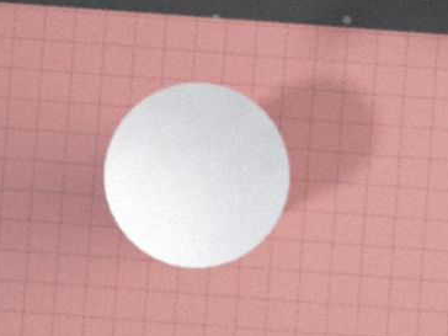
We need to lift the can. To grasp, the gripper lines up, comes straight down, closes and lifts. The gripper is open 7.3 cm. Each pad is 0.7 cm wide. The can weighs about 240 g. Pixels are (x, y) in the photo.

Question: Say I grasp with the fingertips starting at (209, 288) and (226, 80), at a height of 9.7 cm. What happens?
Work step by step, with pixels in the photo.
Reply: Way in: clear.
The fingers overlap it by 3.7 cm from their tips.
Width at the pads: 5.2 cm
Once gripped, the pads press on it about 5° from head-on.
Weight: about 240 g
Center of mass: (212, 182), 0.5 cm horizontally from the middle of where it's gripped
The pads can hold that.
Answer: It's held firmly, and lifts cleanly.
